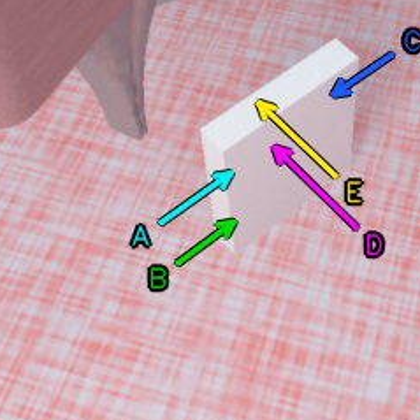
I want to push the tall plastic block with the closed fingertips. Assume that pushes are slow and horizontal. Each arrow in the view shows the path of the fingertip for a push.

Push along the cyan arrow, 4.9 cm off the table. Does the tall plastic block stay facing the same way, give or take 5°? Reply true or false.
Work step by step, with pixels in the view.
The push goes from (161, 222) to (230, 173).
In the view, it goes mostly right.
The center of mass is at (283, 150). Projected to the push's height, it's at (283, 135).
The push's line passes through the center of mass.
Pushing right, through the center of mass, slides it with almost no turn.
Answer: true
